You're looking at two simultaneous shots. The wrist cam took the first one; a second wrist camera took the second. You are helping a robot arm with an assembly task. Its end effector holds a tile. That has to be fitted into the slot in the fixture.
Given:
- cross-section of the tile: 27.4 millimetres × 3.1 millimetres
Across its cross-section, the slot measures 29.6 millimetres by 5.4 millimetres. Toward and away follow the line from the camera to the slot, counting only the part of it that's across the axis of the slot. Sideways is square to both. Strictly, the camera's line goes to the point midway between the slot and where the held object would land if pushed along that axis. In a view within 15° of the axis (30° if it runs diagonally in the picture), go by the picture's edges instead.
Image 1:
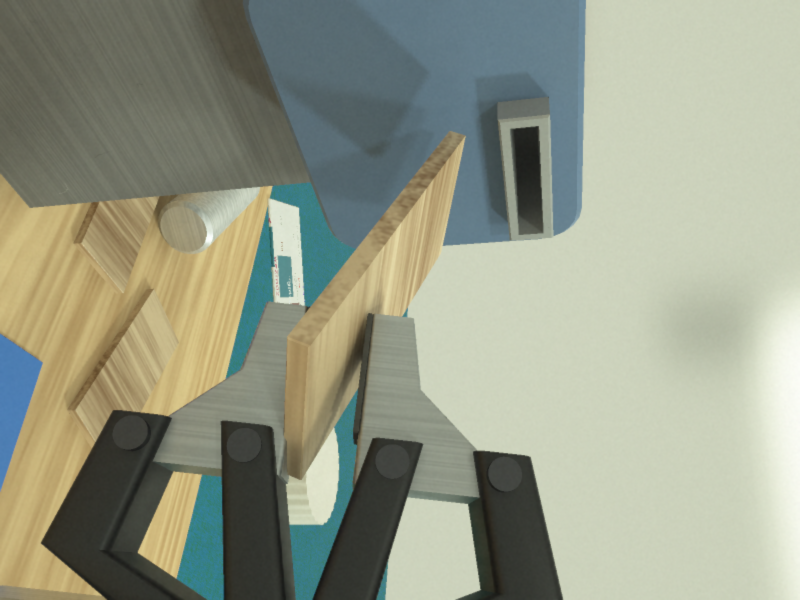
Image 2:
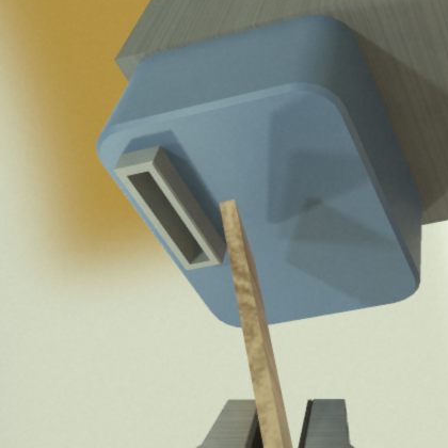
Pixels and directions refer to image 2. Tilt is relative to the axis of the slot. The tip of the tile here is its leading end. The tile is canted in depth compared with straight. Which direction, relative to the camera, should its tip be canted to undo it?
Away from the camera
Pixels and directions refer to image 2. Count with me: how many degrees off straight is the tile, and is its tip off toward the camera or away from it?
5 degrees, toward the camera.
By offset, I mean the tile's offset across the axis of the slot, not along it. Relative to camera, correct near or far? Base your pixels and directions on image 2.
Far
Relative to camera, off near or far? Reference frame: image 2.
Near
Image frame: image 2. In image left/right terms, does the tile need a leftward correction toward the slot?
Yes
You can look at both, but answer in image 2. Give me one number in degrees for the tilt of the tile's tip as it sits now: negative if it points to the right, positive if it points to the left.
+22°
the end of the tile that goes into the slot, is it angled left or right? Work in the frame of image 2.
left
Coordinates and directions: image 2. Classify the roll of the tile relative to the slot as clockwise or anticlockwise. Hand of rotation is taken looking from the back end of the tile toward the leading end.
clockwise
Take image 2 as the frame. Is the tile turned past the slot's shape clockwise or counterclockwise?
clockwise
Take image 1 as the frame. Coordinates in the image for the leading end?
(445, 195)
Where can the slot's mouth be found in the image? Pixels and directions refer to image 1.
(528, 185)
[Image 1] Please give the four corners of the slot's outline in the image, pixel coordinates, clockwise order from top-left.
(509, 128), (539, 125), (543, 233), (518, 235)
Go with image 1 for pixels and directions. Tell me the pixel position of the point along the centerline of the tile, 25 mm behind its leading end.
(399, 262)
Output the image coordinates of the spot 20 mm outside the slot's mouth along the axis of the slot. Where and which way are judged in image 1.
(531, 261)
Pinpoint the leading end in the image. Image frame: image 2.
(238, 234)
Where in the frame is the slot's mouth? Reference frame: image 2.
(170, 220)
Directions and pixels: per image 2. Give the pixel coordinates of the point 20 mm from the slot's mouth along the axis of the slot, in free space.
(143, 290)
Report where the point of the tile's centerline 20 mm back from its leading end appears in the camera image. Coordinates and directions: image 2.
(254, 315)
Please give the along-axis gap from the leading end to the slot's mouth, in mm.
4.8
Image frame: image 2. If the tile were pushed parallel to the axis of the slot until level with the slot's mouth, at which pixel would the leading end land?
(242, 218)
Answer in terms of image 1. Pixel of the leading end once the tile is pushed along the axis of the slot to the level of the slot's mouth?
(446, 178)
